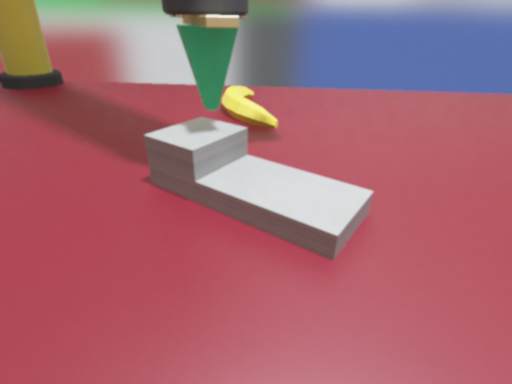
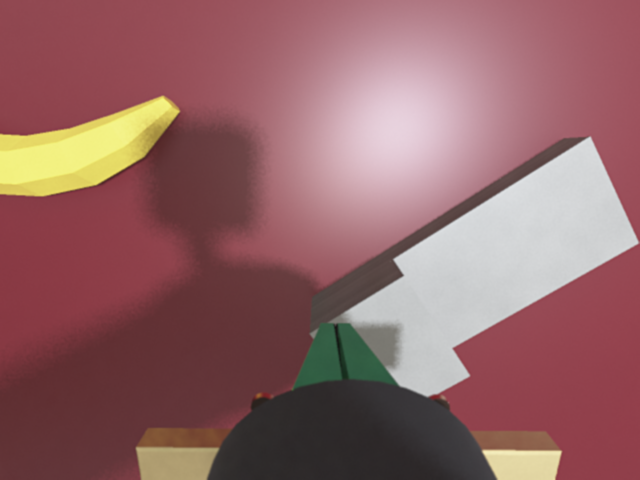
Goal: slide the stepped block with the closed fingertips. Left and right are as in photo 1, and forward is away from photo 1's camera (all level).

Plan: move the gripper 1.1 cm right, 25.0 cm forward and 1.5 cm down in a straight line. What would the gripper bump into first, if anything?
Nothing
